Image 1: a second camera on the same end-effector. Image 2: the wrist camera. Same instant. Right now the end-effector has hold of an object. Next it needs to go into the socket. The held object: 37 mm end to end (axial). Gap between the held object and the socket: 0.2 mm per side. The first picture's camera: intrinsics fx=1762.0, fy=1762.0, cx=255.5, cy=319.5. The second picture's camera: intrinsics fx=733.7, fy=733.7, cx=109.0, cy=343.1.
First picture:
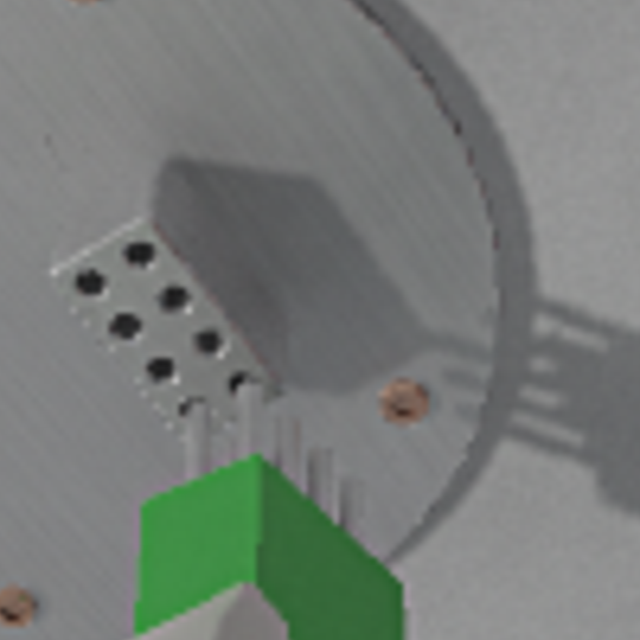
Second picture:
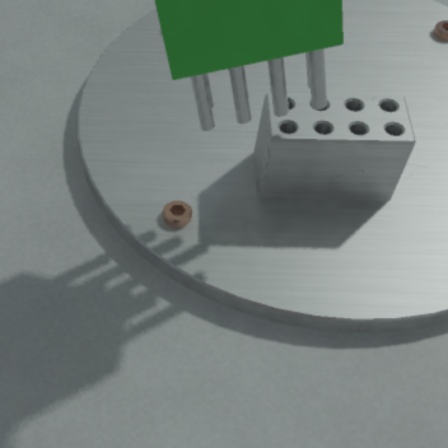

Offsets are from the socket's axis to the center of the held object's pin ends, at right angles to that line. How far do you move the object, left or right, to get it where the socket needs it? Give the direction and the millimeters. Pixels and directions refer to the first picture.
10.3 mm left
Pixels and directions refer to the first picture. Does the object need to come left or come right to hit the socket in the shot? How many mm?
Left, 10.3 mm
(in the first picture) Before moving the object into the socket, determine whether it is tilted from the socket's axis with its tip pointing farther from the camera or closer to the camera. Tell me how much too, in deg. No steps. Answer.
Closer, 16.1°
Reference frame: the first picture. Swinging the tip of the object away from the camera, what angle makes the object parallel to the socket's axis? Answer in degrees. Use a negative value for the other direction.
16.1
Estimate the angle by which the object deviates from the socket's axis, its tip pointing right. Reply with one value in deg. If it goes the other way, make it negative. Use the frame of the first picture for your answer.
-3.8
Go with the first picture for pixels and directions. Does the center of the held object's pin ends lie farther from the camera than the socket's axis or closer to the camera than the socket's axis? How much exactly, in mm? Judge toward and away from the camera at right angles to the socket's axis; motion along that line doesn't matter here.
Farther, 7.3 mm
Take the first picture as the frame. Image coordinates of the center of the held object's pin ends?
(276, 447)
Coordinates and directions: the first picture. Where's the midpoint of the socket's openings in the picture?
(168, 336)
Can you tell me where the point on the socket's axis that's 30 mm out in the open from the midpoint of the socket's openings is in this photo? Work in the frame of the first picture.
(130, 558)
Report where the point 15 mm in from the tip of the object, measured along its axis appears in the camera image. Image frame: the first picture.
(276, 595)
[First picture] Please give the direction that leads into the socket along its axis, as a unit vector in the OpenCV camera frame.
[0.05, -0.51, 0.86]
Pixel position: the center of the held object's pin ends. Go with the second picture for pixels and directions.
(261, 105)
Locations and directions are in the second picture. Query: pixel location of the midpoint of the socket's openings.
(339, 115)
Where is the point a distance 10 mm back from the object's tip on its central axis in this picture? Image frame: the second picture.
(252, 39)
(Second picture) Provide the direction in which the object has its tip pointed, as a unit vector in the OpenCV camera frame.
[0.26, 0.63, 0.73]
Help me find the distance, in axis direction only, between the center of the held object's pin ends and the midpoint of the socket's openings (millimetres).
4.1 mm
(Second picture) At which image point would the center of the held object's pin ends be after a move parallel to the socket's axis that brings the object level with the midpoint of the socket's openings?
(256, 128)
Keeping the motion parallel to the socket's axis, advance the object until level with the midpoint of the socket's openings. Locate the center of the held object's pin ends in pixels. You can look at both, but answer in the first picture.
(278, 420)
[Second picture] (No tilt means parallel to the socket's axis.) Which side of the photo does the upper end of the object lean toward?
The left.
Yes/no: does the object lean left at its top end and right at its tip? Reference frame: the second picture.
yes
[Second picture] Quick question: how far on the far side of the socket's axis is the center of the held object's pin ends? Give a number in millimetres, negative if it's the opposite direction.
-6.1
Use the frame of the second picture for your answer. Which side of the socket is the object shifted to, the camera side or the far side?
The camera side, 6.1 mm.
